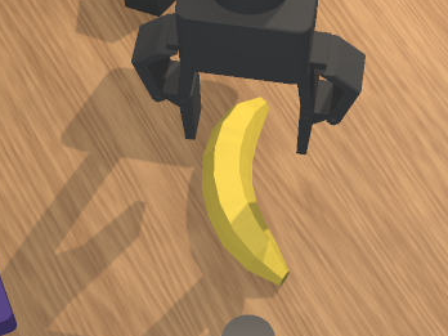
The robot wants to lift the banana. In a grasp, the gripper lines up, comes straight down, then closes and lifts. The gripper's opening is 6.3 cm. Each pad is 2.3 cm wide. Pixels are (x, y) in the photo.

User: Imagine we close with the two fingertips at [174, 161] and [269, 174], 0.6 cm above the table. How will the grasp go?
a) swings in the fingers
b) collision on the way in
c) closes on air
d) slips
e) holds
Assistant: e
